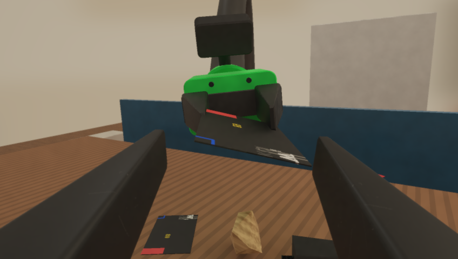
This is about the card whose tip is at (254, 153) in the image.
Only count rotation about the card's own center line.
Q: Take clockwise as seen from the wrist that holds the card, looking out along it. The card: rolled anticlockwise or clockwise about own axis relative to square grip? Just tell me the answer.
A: anticlockwise
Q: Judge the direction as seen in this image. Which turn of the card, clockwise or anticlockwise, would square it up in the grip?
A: anticlockwise
